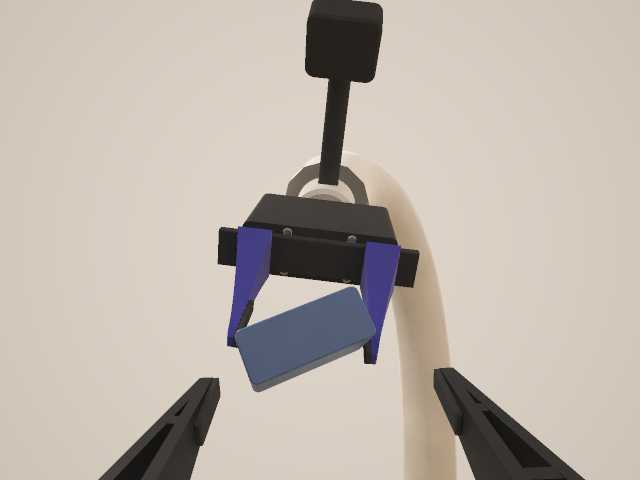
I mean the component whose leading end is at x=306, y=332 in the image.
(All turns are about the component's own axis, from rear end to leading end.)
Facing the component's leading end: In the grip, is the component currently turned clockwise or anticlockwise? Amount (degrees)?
anticlockwise, 30°
